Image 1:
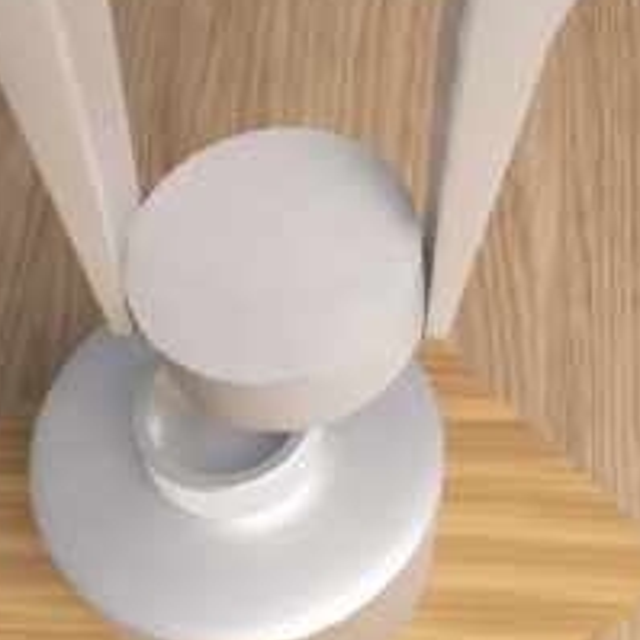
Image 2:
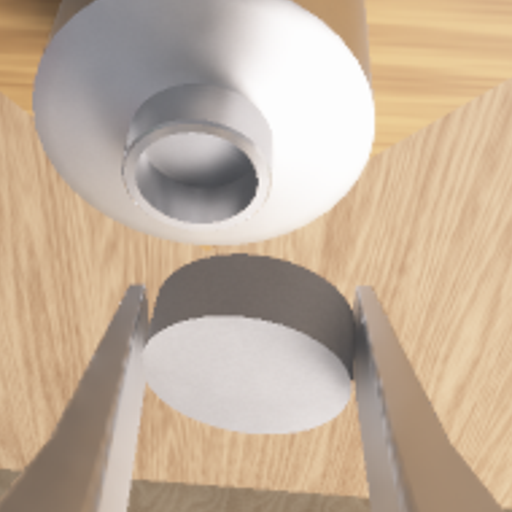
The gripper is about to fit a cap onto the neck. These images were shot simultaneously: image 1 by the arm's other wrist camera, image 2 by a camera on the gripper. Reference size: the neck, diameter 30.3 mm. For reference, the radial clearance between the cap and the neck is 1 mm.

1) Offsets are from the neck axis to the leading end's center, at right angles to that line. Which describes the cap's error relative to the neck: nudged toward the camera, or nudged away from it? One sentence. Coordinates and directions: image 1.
It's nudged toward the camera.

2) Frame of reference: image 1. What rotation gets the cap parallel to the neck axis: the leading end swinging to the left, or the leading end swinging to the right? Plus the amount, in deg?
left, 5°

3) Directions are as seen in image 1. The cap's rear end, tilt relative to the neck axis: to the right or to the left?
left
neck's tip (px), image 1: (222, 404)
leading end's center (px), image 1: (288, 307)
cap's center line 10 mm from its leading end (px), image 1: (274, 263)
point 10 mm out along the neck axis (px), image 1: (213, 373)
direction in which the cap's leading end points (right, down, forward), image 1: [0.15, 0.36, 0.92]
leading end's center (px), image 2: (254, 318)
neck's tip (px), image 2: (196, 180)
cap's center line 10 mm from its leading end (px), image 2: (247, 365)
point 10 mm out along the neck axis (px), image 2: (191, 216)
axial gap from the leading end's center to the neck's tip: 31.8 mm
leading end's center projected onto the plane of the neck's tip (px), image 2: (261, 193)
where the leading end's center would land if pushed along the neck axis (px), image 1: (304, 420)

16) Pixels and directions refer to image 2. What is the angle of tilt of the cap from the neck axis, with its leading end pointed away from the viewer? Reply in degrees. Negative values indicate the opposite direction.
-2

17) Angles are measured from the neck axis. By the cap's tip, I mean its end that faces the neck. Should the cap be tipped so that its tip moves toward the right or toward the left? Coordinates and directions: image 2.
Its tip should move toward the left.

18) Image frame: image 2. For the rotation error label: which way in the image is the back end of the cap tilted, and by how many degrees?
Left, 5°
